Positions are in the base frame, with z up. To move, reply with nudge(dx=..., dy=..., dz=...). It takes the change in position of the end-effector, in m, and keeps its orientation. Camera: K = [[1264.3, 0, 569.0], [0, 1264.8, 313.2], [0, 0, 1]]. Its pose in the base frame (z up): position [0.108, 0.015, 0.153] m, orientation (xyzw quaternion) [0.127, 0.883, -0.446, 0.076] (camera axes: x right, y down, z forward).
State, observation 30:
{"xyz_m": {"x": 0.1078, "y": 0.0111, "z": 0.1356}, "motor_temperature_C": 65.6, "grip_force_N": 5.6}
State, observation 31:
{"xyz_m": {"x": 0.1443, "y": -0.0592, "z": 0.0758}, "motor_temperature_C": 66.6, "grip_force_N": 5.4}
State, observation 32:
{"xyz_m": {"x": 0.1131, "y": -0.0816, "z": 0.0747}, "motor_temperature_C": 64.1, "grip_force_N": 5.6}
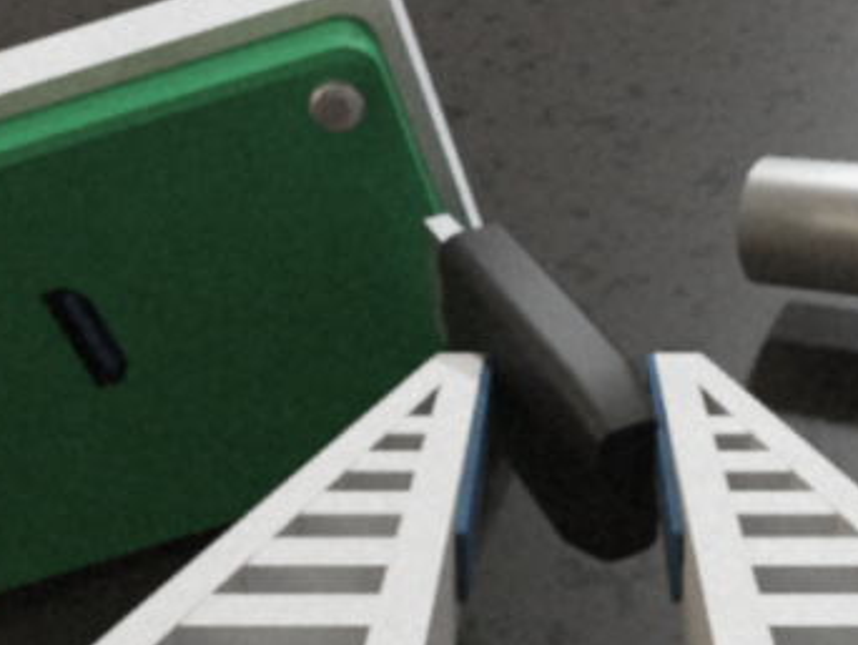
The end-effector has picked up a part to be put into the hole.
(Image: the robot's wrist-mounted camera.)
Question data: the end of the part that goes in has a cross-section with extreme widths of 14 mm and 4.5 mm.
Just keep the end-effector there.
nudge(dx=0.0000, dy=0.0000, dz=0.0000)
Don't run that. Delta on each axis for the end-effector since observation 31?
{"x": -0.0312, "y": -0.0224, "z": -0.0011}
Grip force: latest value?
5.6 N
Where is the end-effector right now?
{"x": 0.1131, "y": -0.0816, "z": 0.0747}
